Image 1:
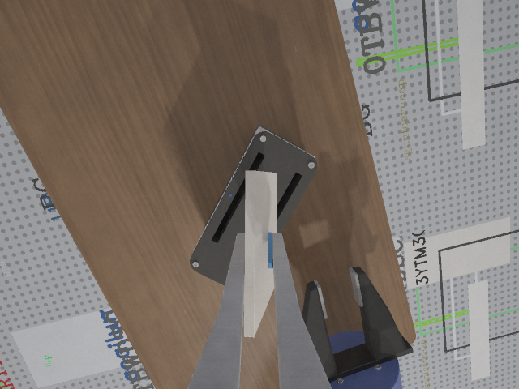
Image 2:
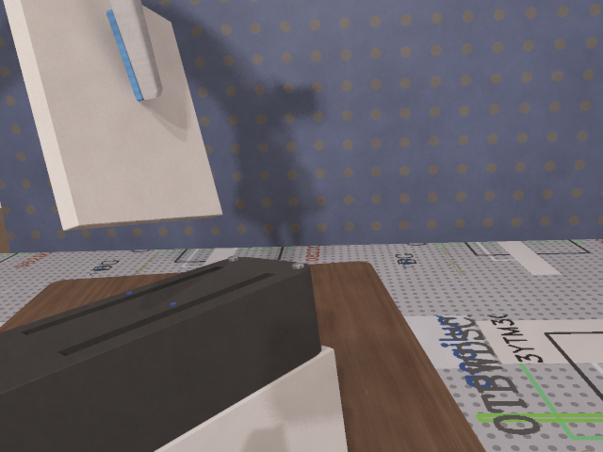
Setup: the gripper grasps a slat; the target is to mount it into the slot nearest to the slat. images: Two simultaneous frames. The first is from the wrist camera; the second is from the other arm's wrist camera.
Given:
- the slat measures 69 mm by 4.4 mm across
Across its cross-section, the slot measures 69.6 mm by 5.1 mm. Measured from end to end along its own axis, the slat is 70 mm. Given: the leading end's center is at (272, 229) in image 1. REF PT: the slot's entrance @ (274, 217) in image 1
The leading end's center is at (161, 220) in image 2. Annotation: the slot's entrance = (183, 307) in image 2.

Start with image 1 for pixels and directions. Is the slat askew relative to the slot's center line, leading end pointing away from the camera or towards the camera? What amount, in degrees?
10° away
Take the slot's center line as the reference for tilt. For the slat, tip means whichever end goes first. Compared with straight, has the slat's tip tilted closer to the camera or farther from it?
Farther from the camera.
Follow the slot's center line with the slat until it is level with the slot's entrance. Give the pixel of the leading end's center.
(271, 217)
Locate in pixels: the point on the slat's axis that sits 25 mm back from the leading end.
(266, 236)
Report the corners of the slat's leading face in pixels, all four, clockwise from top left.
(270, 172), (277, 172), (275, 284), (268, 284)
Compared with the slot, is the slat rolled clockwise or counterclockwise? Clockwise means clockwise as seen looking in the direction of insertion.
counterclockwise
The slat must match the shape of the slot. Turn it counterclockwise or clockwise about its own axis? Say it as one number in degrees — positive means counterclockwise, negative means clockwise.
-28
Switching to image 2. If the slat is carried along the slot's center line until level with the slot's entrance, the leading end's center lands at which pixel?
(177, 307)
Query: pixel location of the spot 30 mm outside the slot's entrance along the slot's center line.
(164, 205)
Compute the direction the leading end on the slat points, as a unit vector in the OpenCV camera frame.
[0.26, 0.96, -0.03]
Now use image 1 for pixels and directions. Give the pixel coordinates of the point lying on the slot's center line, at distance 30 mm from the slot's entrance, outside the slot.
(276, 231)
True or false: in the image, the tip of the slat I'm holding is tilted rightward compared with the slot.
True
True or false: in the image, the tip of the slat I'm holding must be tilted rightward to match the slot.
False
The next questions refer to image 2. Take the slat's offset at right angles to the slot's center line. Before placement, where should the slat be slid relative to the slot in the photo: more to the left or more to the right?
It should be slid more to the right.
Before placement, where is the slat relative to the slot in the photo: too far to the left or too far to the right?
It's too far to the left.
